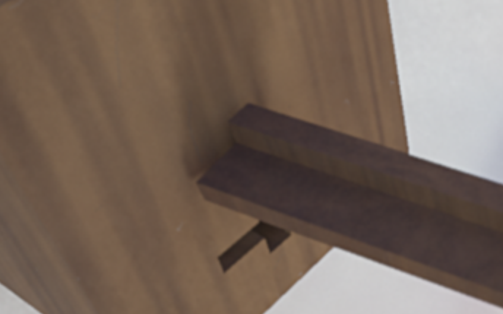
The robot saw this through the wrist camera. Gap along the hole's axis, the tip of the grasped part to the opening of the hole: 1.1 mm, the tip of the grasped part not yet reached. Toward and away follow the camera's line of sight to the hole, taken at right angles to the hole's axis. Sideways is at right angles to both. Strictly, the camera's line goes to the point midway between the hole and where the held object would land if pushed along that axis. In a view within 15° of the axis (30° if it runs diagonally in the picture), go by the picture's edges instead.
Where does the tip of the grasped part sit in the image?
(231, 160)
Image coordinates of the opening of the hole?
(253, 237)
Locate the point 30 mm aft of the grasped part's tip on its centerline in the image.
(446, 234)
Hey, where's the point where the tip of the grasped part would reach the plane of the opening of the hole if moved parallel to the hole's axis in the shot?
(224, 156)
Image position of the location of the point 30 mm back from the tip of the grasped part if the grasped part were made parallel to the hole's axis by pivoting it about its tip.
(426, 271)
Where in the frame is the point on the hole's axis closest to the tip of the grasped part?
(259, 240)
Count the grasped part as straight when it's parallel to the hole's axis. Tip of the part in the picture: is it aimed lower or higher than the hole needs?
lower
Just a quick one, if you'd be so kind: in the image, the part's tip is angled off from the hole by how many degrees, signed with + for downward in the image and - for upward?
+8°
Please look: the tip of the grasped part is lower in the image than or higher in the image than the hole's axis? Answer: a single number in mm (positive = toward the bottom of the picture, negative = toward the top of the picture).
-6.5
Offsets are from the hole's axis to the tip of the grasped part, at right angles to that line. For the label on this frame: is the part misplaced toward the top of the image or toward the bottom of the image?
Top
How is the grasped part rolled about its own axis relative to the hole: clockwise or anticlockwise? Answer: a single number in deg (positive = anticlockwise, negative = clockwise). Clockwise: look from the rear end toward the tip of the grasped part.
2
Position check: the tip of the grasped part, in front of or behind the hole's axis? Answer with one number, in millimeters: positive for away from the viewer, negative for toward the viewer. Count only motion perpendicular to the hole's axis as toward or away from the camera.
-14.4
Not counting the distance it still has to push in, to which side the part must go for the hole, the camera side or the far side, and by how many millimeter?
To the far side, 14.4 mm.
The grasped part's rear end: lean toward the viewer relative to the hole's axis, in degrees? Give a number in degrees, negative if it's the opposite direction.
0
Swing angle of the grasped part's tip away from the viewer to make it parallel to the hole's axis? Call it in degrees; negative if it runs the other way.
0
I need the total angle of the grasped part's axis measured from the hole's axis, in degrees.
8 degrees
